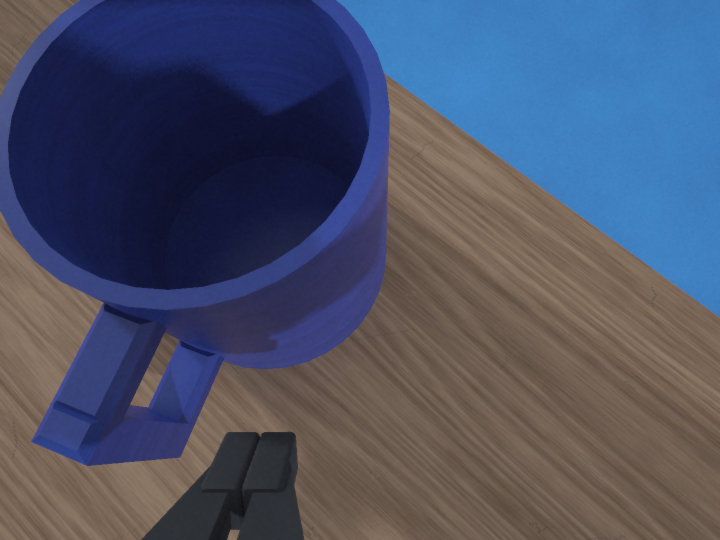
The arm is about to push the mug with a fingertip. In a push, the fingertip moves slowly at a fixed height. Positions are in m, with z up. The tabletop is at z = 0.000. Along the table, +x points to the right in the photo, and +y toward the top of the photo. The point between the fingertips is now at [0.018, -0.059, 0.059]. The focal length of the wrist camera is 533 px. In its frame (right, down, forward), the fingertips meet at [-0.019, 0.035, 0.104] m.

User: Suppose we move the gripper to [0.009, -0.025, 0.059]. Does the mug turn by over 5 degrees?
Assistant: No
